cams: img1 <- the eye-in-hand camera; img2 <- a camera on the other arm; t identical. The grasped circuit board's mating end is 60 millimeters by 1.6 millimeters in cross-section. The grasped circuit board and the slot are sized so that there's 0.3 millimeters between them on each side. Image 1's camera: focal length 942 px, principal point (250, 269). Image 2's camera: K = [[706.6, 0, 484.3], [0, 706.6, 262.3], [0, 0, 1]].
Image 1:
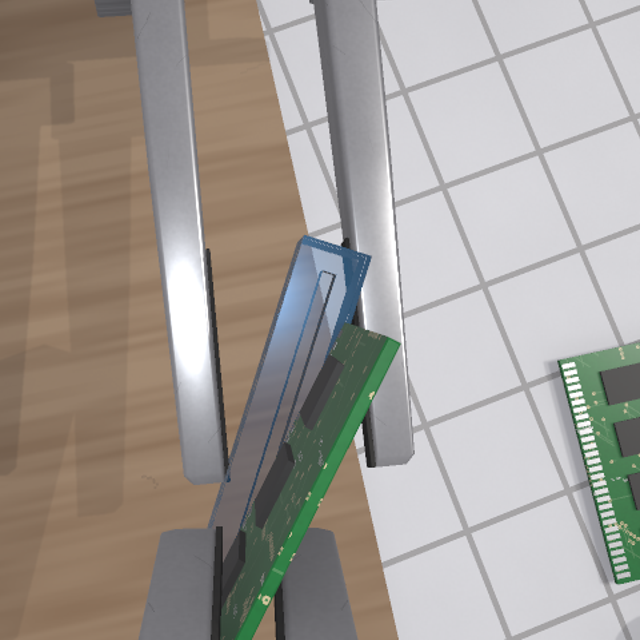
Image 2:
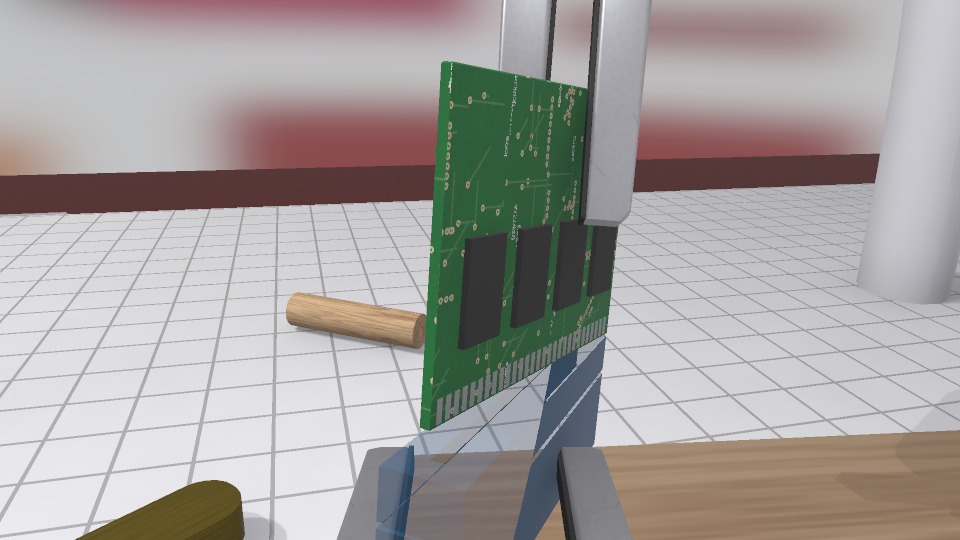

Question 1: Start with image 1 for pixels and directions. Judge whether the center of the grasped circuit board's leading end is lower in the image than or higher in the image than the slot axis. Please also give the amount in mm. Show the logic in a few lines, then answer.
Leading end at (260, 498), slot at (270, 460)
Gap along the axis ≈ 0.2 mm
Pushed straight in, it lands at (260, 498)
Its miss has a component of 38.2 px toward the bottom of the picture
Scale that way ≈ 6.55 px/mm
Offset = 38.2 / 6.55 = 5.8 mm
Answer: Lower, 5.8 mm
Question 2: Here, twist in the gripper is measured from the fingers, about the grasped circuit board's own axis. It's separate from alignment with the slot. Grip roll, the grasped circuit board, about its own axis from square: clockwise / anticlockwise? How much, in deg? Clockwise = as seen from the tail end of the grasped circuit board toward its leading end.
Clockwise, 27 degrees
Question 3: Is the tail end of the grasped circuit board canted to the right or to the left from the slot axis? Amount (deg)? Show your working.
Leading end at (260, 498)
30 mm back along its center line: (263, 553)
If it were straight, that would be at (263, 553)
The difference has a component of 0.0 px to the right
At about 8.21 px/mm, that's 0.0 / 8.21 = 0.0 mm
Its tail end leans asin(0.0 / 30) = 0° that way
Answer: 0 degrees
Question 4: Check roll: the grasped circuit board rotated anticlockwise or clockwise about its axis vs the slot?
Clockwise
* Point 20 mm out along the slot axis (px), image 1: (273, 487)
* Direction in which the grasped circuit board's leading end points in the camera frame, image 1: [0.00, 0.02, 1.00]
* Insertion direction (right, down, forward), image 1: [0.00, 0.02, 1.00]
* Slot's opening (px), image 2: (522, 383)
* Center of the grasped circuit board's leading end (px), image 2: (532, 371)
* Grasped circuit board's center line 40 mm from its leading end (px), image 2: (555, 125)
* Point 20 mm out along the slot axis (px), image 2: (533, 259)
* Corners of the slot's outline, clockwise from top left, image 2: (431, 458), (567, 335), (578, 337), (448, 463)
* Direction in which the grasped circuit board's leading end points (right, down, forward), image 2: [-0.07, 0.98, 0.19]
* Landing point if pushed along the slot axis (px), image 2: (532, 372)
